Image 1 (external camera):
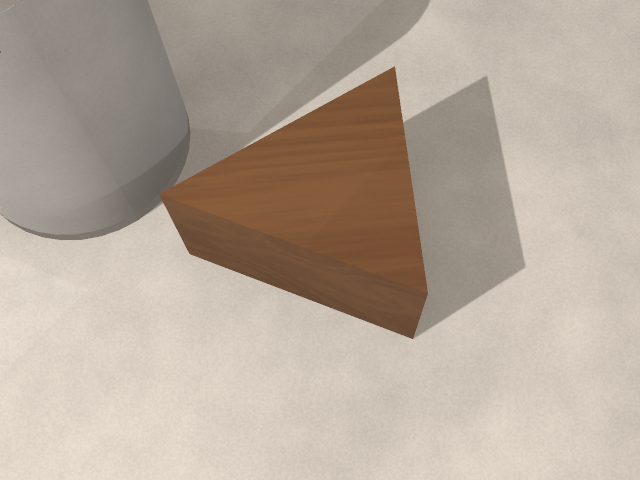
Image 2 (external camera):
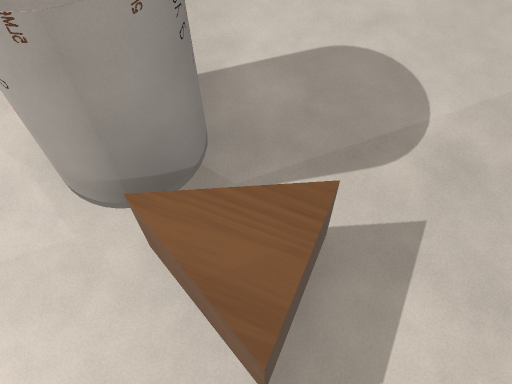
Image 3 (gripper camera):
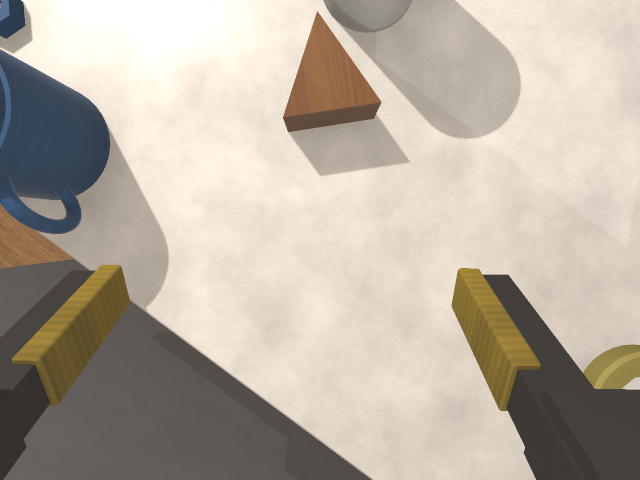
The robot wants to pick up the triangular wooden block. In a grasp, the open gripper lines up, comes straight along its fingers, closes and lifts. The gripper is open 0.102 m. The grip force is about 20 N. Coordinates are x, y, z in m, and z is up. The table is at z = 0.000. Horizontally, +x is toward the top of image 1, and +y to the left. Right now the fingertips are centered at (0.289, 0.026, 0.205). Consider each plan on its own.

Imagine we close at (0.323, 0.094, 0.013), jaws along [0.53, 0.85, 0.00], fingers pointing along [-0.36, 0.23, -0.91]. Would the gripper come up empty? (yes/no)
yes

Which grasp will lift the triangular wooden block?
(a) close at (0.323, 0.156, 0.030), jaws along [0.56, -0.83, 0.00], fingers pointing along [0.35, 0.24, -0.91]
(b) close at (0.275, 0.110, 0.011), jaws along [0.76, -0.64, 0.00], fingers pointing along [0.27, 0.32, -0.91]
(a)
